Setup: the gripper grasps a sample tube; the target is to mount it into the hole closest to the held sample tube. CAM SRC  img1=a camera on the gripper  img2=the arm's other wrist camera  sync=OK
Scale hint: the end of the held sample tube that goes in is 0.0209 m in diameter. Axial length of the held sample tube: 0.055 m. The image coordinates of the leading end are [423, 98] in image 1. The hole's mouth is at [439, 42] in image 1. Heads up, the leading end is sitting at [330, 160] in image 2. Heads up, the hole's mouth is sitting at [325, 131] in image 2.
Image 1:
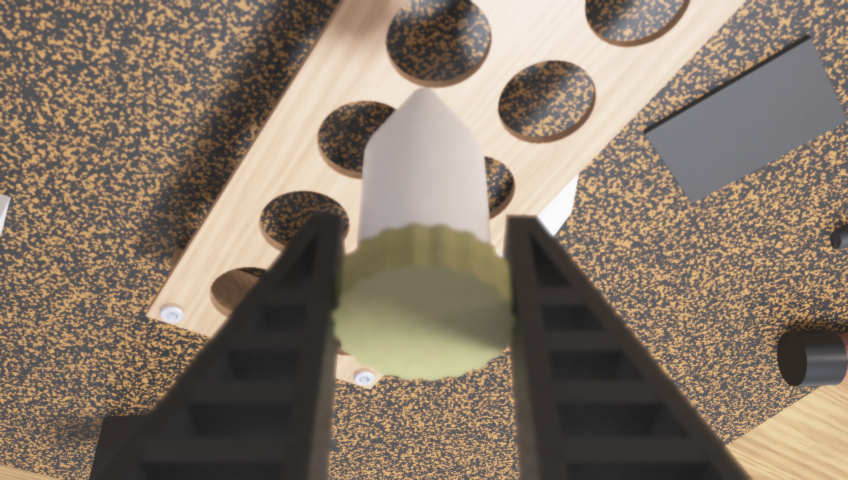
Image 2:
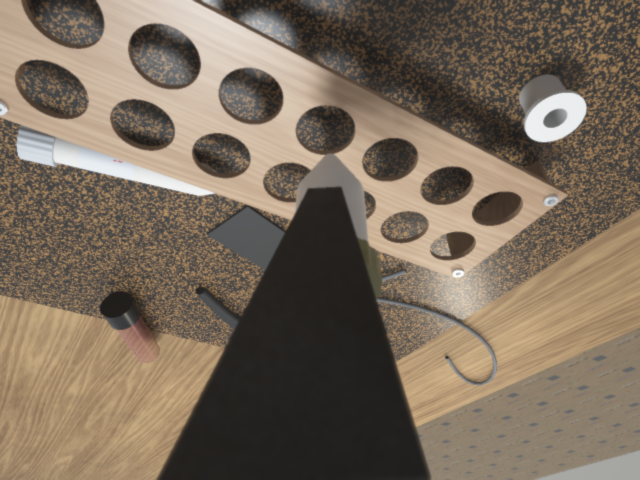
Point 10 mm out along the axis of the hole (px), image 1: [443, 67]
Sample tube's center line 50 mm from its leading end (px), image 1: [423, 298]
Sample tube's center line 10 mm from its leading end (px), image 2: [330, 178]
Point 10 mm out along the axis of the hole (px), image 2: [326, 148]
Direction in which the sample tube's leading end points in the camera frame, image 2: [0.00, -0.71, 0.71]
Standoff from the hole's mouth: 2.3 cm
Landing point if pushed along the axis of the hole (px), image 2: [328, 119]
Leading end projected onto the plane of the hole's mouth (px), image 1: [415, 38]
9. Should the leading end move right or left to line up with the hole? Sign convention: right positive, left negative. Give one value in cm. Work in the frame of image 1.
0.5
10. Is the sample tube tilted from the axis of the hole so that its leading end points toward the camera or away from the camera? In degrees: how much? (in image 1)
Toward, 1 degree
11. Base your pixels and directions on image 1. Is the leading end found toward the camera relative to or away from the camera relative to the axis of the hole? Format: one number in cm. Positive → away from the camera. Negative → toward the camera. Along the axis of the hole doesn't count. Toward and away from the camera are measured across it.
-0.2
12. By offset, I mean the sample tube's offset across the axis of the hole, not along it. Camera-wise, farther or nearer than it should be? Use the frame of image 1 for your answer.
Nearer
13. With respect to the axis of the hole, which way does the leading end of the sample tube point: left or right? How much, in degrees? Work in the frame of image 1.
Right, 5 degrees
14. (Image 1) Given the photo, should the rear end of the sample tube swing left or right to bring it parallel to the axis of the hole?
Right
